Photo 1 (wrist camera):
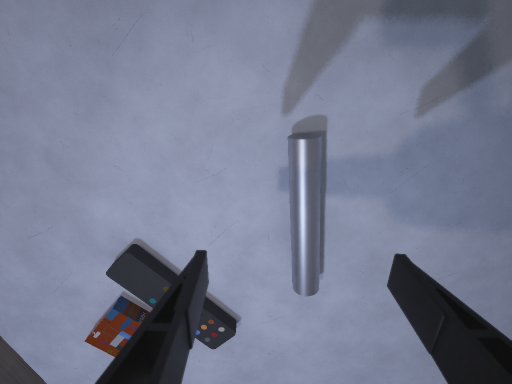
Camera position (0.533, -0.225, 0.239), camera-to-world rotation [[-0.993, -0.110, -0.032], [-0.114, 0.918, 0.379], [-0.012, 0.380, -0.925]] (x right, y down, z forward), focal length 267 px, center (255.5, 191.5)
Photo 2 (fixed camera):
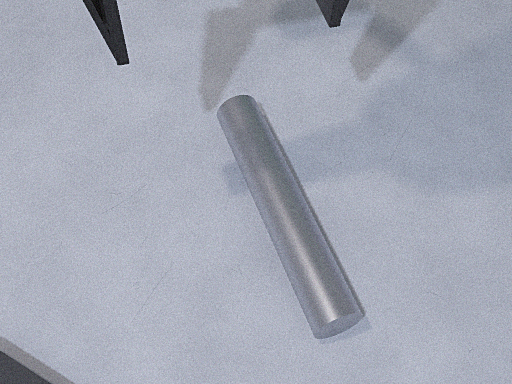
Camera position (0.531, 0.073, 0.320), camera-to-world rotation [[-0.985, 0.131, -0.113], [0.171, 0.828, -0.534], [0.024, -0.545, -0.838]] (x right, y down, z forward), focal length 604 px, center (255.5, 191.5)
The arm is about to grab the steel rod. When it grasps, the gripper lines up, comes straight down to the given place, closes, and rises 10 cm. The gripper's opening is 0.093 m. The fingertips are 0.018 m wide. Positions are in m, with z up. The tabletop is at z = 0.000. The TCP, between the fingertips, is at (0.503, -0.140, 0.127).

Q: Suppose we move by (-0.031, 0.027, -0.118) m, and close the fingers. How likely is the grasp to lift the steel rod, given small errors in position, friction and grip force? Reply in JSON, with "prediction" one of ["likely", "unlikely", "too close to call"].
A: {"prediction": "likely"}

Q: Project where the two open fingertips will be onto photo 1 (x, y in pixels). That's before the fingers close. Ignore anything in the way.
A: (261, 215) and (358, 216)
